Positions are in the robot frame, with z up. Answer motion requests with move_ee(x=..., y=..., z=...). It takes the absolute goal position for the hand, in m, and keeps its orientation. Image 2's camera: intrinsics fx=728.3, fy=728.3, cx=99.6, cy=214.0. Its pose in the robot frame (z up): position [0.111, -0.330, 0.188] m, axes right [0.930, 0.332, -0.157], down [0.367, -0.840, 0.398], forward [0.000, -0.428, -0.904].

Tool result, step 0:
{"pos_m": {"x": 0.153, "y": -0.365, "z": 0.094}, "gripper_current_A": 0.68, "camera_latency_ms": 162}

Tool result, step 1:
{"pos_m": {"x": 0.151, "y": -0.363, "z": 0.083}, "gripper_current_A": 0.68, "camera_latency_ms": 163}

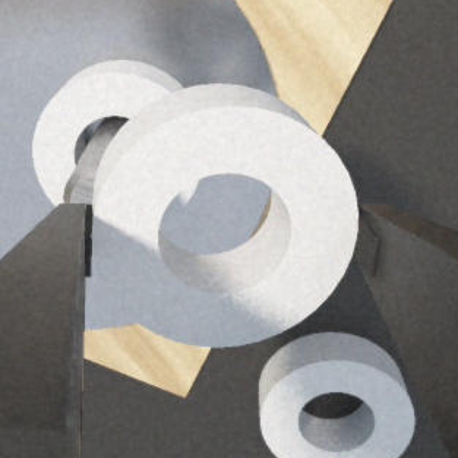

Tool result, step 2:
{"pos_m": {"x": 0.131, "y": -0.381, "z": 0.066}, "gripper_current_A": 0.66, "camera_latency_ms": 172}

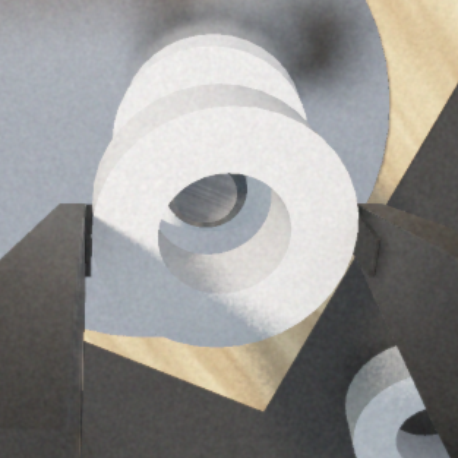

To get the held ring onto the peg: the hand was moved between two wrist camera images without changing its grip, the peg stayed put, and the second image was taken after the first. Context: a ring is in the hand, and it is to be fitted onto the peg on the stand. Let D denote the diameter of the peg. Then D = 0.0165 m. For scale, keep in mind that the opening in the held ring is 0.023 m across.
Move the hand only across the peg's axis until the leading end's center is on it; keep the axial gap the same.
move_ee(x=0.130, y=-0.382, z=0.066)
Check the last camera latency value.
172 ms
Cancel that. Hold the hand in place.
move_ee(x=0.131, y=-0.381, z=0.066)
